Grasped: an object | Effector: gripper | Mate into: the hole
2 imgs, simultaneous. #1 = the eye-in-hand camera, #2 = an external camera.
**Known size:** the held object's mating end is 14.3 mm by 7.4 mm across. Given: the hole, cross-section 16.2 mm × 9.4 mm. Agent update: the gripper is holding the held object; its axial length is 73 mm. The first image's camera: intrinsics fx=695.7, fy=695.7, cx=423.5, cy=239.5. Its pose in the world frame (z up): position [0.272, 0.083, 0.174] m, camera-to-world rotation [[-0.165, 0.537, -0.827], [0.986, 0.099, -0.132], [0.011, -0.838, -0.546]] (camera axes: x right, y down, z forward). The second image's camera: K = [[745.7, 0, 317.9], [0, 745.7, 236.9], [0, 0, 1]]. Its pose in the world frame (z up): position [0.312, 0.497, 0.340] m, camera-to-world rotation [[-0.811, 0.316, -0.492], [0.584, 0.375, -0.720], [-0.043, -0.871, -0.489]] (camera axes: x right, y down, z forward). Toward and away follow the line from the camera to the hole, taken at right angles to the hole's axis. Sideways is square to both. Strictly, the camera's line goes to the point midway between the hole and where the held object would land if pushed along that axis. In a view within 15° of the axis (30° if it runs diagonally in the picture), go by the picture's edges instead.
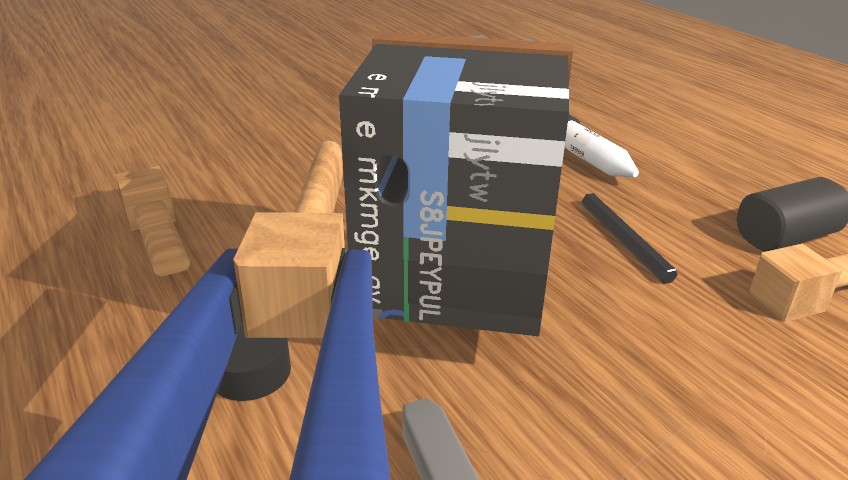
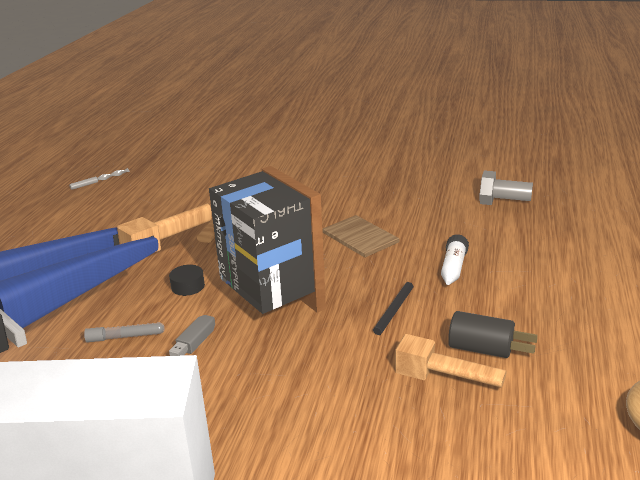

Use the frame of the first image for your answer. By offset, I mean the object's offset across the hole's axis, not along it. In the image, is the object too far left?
Yes
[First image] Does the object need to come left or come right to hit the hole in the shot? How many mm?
Right, 19.0 mm
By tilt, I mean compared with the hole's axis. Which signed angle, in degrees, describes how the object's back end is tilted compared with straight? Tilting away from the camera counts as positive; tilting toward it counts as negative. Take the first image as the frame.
-7°
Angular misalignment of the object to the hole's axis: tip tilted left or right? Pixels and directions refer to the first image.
left
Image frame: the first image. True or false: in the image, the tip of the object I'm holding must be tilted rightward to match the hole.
True
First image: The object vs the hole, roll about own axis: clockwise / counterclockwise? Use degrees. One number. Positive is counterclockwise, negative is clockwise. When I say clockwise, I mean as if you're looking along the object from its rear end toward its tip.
1
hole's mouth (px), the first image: (392,181)
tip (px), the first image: (330,162)
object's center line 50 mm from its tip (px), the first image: (303,246)
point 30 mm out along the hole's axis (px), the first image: (369,233)
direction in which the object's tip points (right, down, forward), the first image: [0.01, -0.50, 0.87]
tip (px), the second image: (208,212)
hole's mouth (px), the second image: (222,226)
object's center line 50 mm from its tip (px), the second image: (153,232)
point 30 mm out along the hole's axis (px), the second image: (186,238)
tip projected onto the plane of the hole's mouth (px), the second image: (209,211)
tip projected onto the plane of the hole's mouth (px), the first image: (330,161)
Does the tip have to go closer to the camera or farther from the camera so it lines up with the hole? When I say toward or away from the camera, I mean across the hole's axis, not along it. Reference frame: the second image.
closer
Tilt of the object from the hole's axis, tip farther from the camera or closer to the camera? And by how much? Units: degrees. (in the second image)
farther, 9 degrees
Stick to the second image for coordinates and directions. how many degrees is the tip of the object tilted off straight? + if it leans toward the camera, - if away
-9°
